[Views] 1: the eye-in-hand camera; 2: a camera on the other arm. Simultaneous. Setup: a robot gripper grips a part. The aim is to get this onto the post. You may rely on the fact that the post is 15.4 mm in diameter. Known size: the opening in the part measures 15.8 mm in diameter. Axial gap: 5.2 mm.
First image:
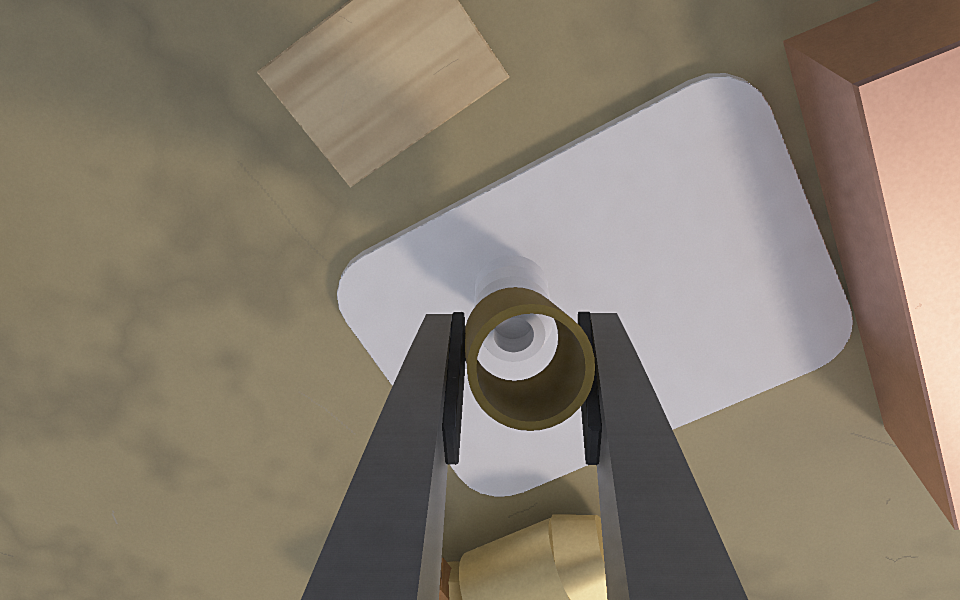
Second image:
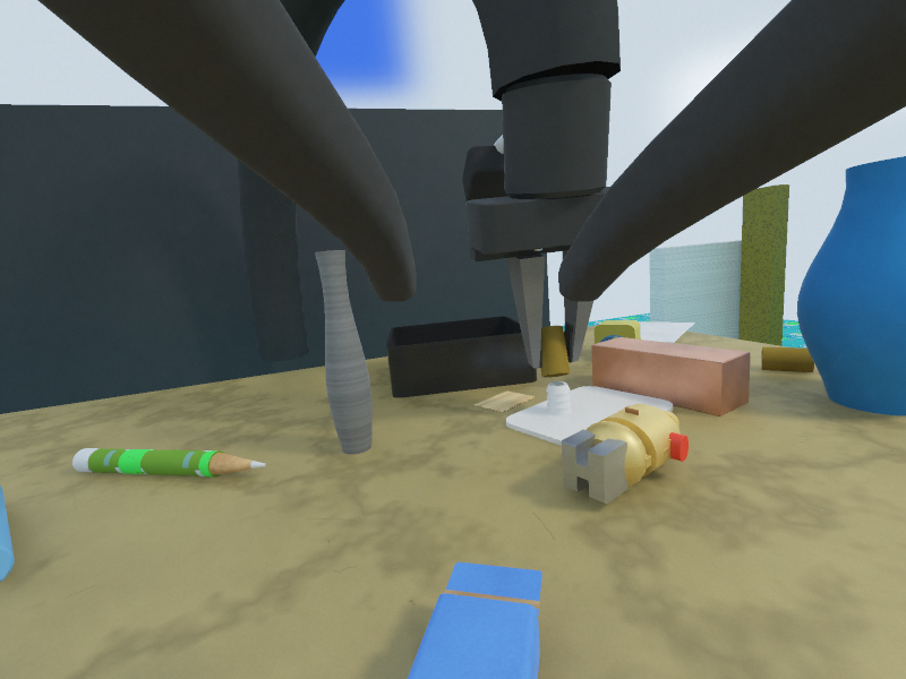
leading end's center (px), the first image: (514, 337)
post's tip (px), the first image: (513, 335)
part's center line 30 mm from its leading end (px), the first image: (530, 366)
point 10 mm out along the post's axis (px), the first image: (515, 363)
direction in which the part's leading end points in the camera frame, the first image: [-0.03, -0.09, 1.00]
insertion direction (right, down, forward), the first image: [0.01, -0.47, 0.88]
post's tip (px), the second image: (557, 383)
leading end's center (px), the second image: (556, 375)
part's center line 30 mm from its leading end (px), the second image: (549, 331)
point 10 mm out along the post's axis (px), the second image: (557, 369)
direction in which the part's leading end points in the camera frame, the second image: [0.10, 0.97, -0.22]
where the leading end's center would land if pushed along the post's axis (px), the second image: (556, 382)
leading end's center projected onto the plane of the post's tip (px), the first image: (514, 323)
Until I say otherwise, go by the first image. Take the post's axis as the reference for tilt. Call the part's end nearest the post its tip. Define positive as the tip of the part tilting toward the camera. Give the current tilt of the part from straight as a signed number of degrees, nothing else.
-23
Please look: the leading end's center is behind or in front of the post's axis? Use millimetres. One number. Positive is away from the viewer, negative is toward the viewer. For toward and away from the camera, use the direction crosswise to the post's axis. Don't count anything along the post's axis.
-2.5
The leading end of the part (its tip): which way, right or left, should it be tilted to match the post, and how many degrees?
Right, 4°
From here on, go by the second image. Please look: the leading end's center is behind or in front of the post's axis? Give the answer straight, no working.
behind
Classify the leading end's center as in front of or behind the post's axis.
behind
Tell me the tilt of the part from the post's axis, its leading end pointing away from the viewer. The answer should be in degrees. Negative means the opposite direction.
-22
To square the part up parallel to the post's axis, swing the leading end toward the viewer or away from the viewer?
away
